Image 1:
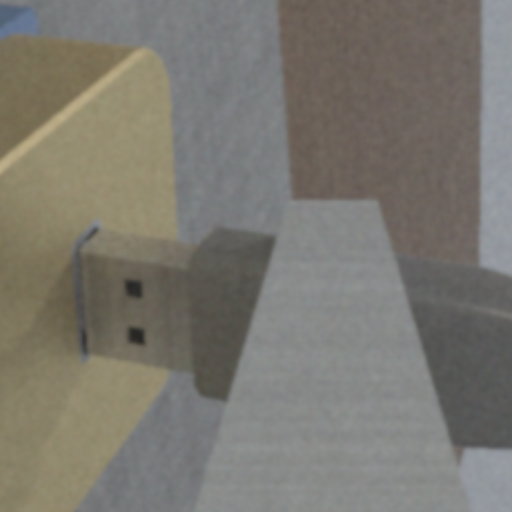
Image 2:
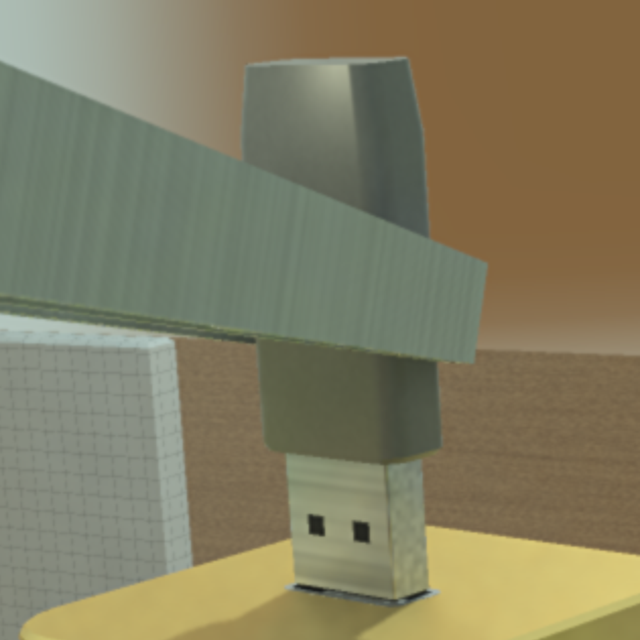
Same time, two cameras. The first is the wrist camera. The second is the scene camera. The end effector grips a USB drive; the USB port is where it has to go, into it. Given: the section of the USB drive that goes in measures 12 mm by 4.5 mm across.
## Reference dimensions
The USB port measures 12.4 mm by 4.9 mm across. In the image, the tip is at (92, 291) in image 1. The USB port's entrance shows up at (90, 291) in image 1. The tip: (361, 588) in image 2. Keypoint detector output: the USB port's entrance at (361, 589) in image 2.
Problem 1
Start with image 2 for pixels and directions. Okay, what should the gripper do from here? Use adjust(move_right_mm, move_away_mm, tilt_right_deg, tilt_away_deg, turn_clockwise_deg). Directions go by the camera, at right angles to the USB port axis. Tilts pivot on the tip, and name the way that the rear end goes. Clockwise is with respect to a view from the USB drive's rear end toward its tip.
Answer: adjust(0.0, 0.0, 0, 0, 0)
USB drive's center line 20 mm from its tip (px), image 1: (283, 324)
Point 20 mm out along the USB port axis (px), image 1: (281, 323)
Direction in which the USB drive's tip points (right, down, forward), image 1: [-0.96, -0.11, 0.27]
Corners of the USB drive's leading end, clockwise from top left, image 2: (293, 585), (329, 573), (431, 590), (395, 602)
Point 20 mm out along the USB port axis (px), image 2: (345, 359)
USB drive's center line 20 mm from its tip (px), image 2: (345, 357)
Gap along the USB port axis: 0.02 cm
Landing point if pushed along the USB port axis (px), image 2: (361, 589)
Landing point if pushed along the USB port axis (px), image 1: (90, 291)
